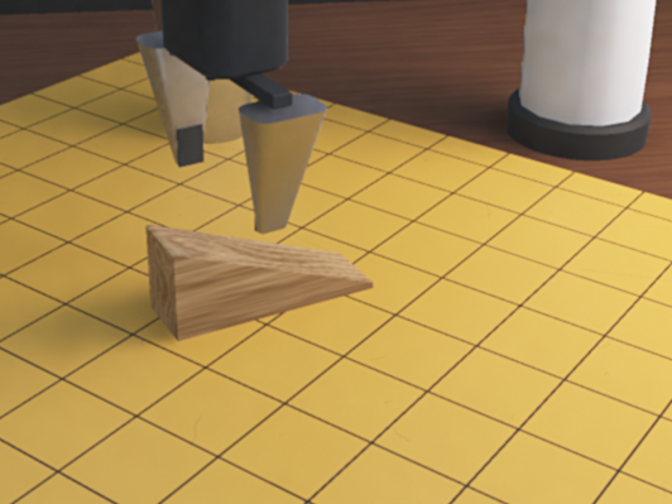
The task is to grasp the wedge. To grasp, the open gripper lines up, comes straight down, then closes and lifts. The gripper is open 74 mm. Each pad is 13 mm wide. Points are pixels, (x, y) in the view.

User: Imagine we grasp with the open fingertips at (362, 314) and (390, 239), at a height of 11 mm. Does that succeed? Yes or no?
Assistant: No
